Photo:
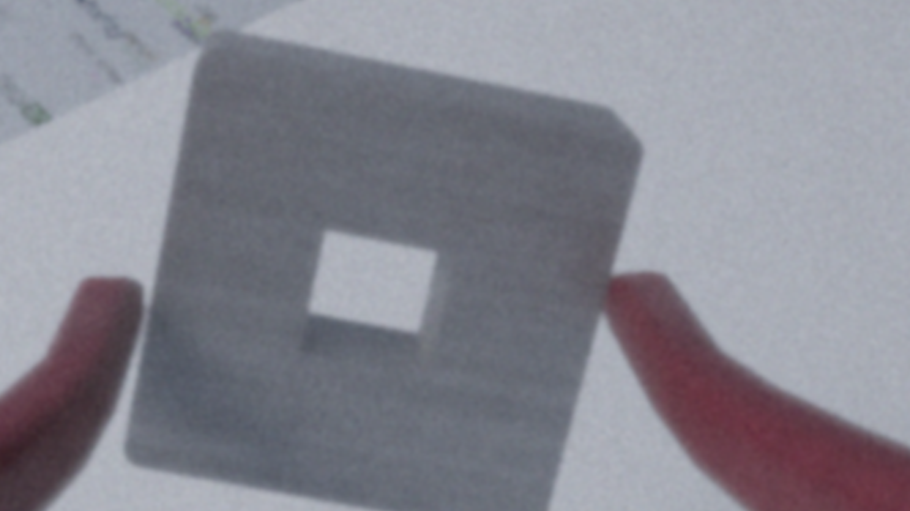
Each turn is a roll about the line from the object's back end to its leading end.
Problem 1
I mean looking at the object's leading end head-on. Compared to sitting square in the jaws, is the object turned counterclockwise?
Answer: Yes
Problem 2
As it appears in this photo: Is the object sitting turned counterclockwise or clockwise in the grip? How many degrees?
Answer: Clockwise, 12 degrees
